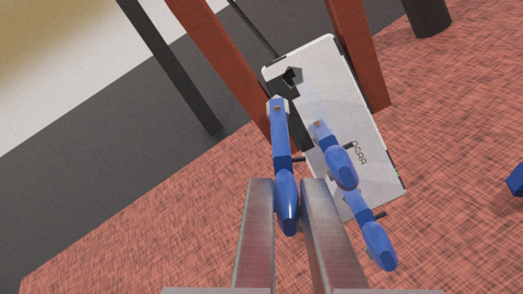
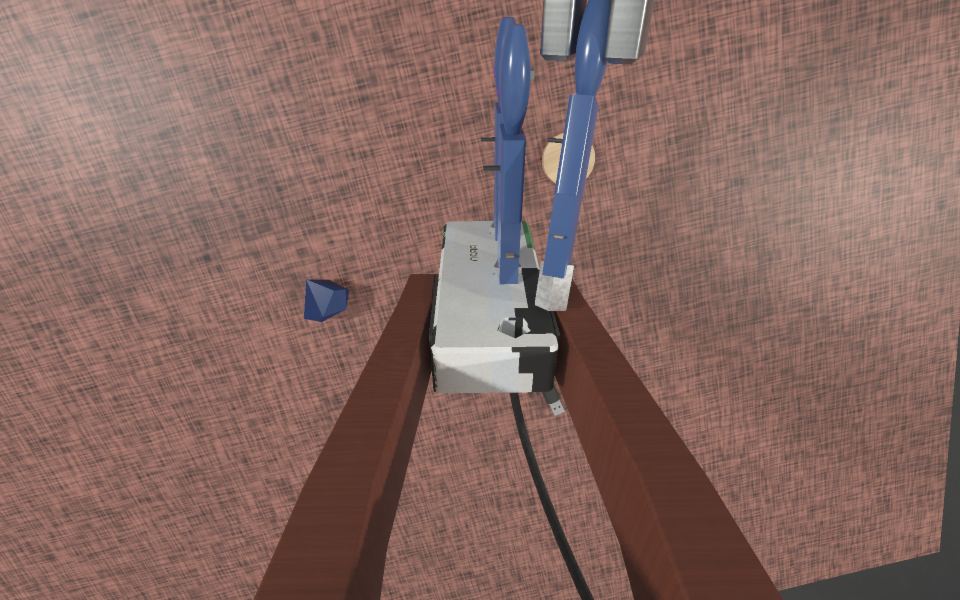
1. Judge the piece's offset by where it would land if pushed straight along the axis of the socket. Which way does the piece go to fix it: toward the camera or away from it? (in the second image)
Toward the camera, 10 mm.
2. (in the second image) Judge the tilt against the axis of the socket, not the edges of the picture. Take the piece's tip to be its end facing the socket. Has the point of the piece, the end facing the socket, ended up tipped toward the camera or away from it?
Toward the camera
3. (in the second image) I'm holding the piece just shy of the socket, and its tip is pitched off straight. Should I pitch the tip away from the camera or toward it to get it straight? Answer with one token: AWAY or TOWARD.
AWAY
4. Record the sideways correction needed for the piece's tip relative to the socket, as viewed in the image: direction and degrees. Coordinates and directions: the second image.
Right, 4°
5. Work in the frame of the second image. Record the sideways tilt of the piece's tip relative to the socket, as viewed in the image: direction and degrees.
Left, 4°
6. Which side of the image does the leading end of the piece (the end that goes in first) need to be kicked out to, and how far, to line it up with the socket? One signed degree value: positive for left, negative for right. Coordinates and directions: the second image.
-4°
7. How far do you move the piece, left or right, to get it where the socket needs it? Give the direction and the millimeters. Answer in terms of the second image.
11 mm left
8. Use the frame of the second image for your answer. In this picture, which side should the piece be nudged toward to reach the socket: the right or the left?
It should be nudged toward the left.
